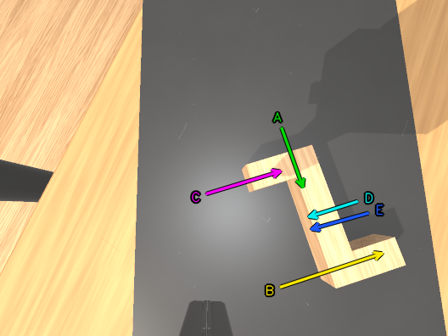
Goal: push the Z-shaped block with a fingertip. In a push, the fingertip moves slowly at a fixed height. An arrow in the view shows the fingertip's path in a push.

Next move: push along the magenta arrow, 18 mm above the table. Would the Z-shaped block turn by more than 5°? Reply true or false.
true
